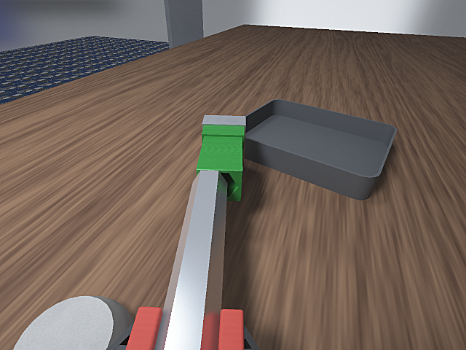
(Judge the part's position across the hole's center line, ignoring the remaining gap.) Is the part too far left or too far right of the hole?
left
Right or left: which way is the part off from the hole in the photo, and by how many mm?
Left, 7 mm
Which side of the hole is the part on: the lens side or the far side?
the lens side
